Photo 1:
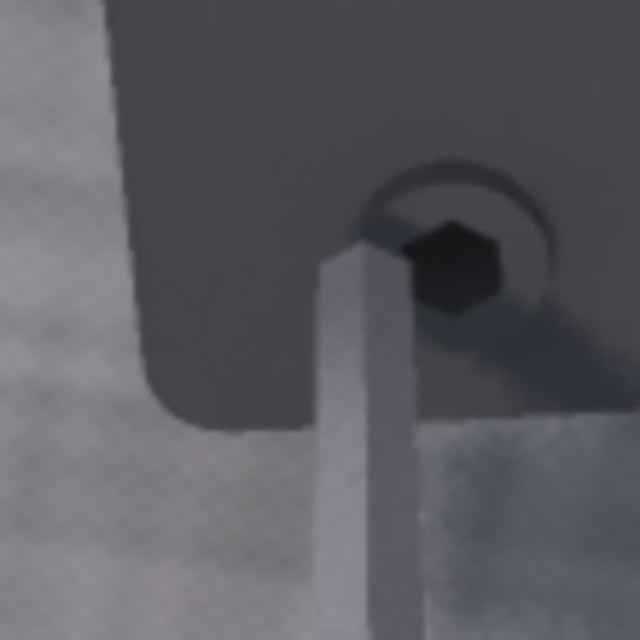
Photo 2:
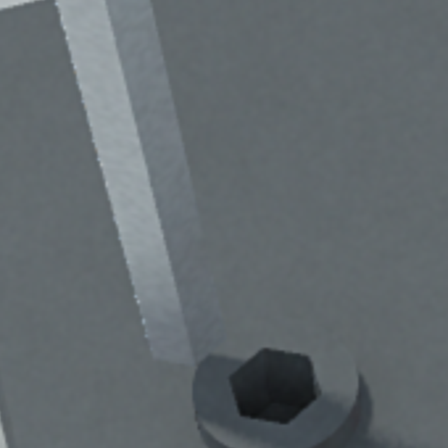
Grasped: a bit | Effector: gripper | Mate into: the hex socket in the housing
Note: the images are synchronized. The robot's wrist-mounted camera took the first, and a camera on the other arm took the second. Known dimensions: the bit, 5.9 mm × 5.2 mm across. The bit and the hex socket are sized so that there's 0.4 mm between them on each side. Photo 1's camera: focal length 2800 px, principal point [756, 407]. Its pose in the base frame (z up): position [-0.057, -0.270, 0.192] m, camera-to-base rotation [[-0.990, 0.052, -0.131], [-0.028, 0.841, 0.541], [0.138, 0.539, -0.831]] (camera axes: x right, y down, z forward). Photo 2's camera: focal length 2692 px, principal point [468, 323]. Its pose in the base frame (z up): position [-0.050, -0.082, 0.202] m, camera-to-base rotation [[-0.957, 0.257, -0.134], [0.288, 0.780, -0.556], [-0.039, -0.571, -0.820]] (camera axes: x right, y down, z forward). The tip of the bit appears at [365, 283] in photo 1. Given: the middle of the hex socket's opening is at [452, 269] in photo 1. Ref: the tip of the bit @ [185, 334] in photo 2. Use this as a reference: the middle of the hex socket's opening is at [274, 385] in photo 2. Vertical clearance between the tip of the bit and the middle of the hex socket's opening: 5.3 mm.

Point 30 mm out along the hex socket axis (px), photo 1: [480, 563]
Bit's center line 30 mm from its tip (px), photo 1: [369, 594]
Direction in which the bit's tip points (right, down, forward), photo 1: [-0.12, -0.54, 0.83]
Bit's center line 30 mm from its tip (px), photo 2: [114, 48]
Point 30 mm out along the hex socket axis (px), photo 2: [226, 111]
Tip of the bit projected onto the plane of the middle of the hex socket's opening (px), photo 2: [195, 377]
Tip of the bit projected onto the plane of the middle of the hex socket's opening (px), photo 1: [363, 238]

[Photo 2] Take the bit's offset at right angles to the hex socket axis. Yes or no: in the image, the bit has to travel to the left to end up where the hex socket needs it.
No

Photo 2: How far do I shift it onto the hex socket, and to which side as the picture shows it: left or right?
5.3 mm to the right

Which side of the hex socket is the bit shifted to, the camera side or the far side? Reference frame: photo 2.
The far side, 2.0 mm.

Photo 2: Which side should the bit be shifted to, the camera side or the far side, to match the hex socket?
The camera side, 2.0 mm.

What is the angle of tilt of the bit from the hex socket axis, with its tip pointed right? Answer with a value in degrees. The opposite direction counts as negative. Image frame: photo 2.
1
